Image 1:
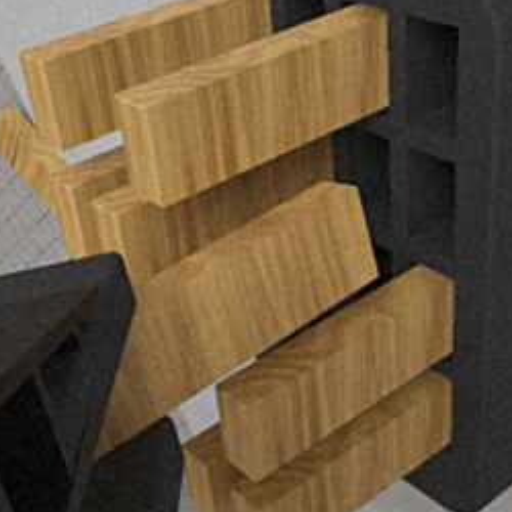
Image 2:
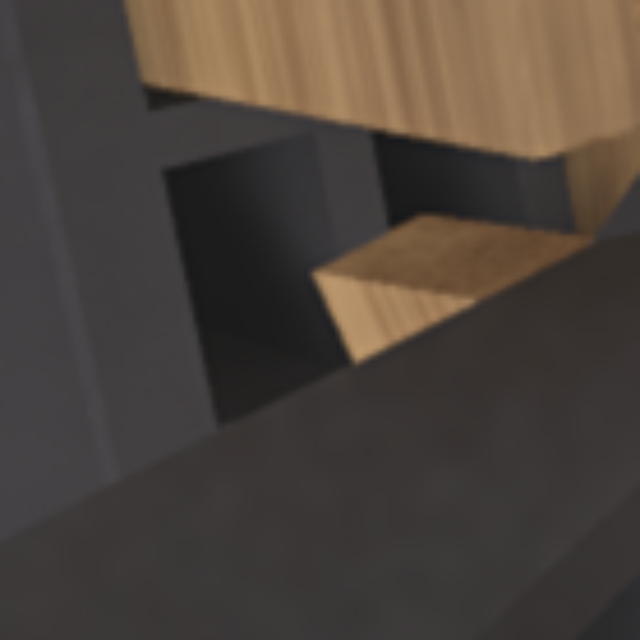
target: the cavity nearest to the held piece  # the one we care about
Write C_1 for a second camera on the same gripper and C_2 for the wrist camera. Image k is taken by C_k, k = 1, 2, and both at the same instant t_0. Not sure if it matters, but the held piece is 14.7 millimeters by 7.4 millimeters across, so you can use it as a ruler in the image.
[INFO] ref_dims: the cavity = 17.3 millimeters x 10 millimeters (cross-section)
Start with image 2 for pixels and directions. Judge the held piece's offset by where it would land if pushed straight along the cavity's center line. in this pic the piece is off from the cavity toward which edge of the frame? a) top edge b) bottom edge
b
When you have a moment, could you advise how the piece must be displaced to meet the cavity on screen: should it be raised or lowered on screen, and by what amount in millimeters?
Raised, 2 mm
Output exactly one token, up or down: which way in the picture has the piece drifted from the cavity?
down
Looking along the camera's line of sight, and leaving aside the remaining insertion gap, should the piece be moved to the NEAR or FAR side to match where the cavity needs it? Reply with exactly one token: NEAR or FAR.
NEAR
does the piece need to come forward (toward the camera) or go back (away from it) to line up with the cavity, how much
forward, 2 mm
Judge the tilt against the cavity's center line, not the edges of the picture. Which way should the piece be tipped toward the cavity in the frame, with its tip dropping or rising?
rising
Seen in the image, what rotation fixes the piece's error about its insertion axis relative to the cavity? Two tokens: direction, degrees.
clockwise 12
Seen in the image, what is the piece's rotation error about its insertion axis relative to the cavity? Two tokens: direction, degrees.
anticlockwise 12
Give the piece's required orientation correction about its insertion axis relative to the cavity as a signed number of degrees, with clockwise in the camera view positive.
12°
